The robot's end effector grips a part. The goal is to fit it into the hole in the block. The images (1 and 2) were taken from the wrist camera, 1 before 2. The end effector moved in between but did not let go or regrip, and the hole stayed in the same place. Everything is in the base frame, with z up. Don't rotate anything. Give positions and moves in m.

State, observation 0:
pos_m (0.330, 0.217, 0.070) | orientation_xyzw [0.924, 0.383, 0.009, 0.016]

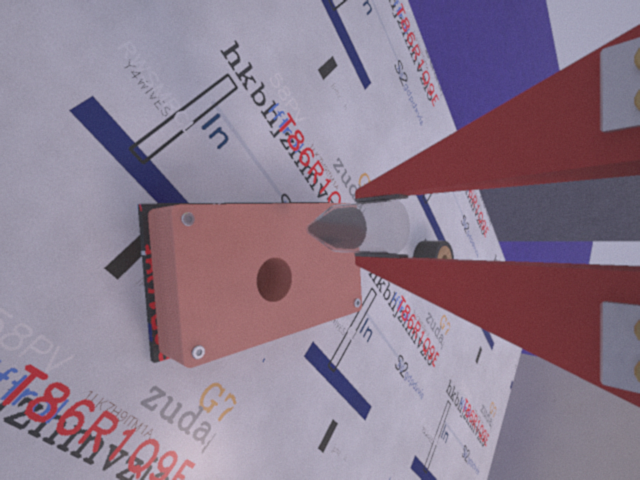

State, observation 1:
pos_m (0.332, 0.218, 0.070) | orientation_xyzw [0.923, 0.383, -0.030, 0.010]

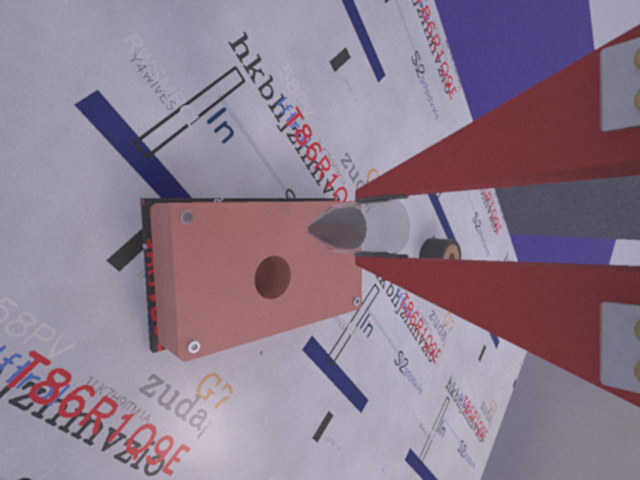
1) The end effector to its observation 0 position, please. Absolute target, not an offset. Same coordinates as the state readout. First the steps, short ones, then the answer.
Now at (0.332, 0.218, 0.070)
Move by (-0.002, -0.001, 0.000)
x: 0.332 - 0.002 = 0.330
y: 0.218 - 0.001 = 0.217
z: 0.070 + 0.000 = 0.070
So: (0.330, 0.217, 0.070)
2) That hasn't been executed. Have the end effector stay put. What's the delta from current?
(0.000, 0.000, 0.000)
